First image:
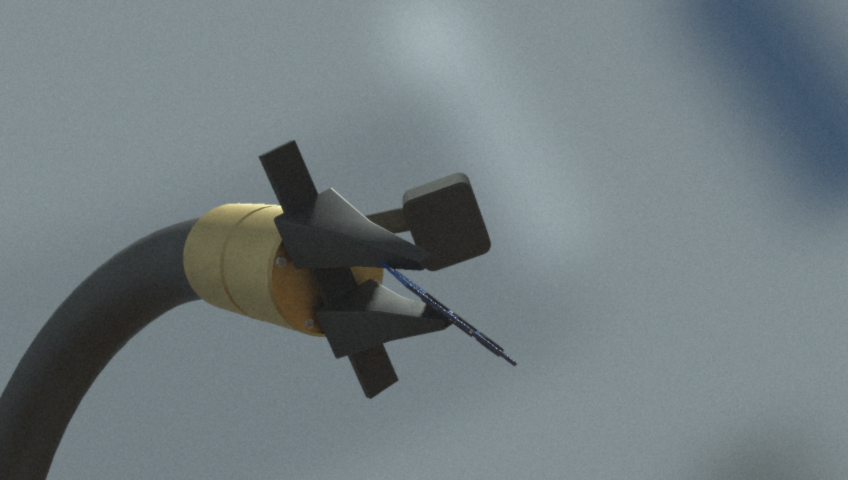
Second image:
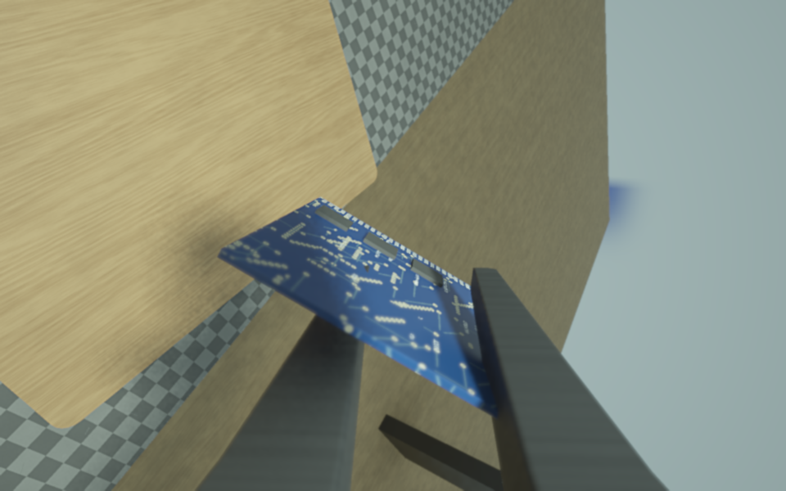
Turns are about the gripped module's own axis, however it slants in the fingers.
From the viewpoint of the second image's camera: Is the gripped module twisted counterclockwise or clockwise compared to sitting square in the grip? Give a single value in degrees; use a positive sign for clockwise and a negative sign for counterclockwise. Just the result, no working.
30
